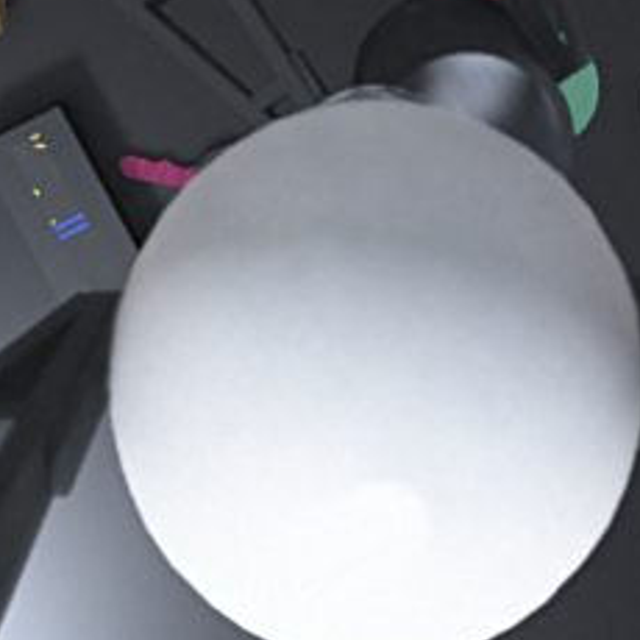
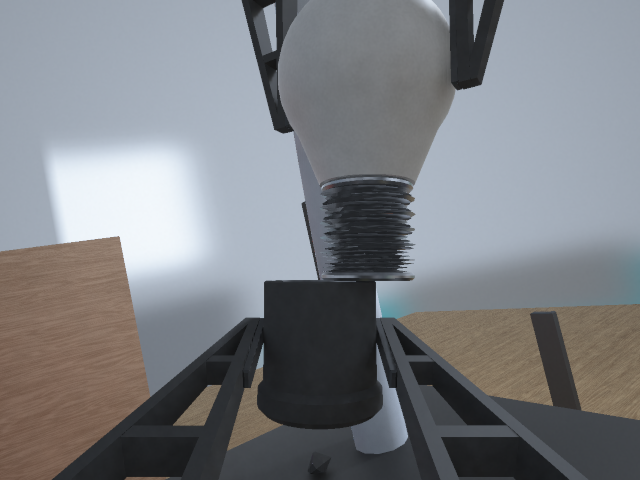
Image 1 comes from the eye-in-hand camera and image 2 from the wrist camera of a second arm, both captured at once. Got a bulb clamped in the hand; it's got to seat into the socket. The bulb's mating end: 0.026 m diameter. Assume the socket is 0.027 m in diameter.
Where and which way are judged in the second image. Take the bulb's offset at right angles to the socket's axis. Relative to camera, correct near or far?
Far

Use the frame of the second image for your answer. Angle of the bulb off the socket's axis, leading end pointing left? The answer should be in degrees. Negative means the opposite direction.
0
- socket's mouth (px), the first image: [467, 145]
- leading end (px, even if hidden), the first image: [374, 167]
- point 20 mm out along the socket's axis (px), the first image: [481, 194]
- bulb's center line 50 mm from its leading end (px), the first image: [377, 330]
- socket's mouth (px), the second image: [320, 280]
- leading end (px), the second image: [367, 280]
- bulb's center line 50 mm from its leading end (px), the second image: [366, 100]
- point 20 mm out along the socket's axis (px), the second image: [320, 210]
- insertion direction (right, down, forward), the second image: [0.00, 1.00, -0.08]
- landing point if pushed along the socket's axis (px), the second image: [367, 280]
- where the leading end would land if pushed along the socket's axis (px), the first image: [374, 167]

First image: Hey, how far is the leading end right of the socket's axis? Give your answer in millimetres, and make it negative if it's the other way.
-13.8
